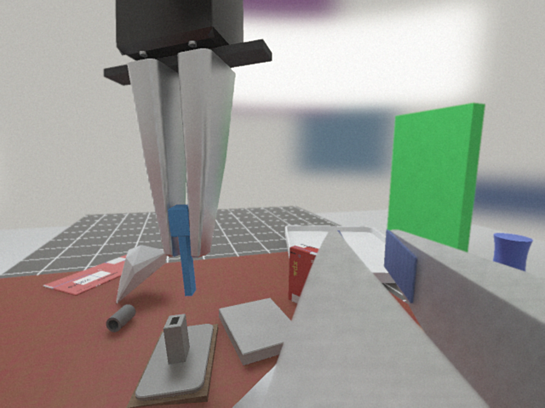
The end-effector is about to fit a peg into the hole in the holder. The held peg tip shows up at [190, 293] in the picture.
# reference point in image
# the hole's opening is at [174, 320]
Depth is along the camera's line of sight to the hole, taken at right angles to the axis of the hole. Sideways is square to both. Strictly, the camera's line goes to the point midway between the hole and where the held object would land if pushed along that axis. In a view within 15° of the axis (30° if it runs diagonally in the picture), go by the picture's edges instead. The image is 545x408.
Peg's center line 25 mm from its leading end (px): [186, 256]
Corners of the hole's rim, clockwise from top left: [172, 317], [180, 316], [177, 324], [169, 325]
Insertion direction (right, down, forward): [0.07, 0.99, 0.15]
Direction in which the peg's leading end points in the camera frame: [0.05, 0.98, 0.19]
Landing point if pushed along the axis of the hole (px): [193, 315]
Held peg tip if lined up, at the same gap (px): [171, 297]
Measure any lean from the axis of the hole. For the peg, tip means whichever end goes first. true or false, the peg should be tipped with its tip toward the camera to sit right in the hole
true
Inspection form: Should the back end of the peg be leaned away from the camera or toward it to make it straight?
The back end should be leaned 2° away from the camera.
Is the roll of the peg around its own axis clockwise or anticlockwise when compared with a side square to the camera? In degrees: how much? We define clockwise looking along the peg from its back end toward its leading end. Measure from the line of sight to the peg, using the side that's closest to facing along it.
Unclear from this view: probably between 45 deg clockwise and 11 deg clockwise. A closer look or another angle would help.
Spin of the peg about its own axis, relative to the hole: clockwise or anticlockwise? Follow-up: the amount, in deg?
Can't tell exactly from this view: somewhere between 33 deg clockwise and 1 deg anticlockwise. I'd look again from closer, or from another side.
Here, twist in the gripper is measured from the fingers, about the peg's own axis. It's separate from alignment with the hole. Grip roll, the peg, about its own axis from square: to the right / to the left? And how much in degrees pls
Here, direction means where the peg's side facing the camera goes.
Can't tell exactly from this view: probably between 2 deg left and 33 deg right. A closer look or another angle would help.
